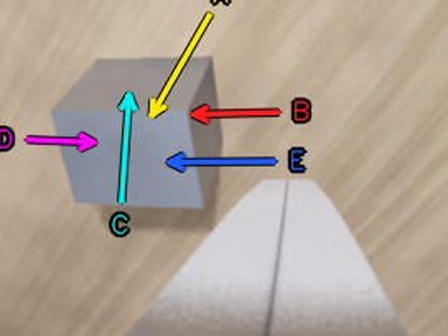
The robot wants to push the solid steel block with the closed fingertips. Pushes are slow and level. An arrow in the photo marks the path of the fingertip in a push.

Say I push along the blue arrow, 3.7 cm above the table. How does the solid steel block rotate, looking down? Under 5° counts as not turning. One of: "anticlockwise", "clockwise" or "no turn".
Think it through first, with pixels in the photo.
The push goes from (274, 161) to (169, 162).
In the photo, it goes mostly left.
The center of mass is at (144, 128). Projected to the push's height, it's at (134, 147).
The push's line passes below the center of mass.
Pushing left, below the center of mass, turns it clockwise.
Answer: clockwise
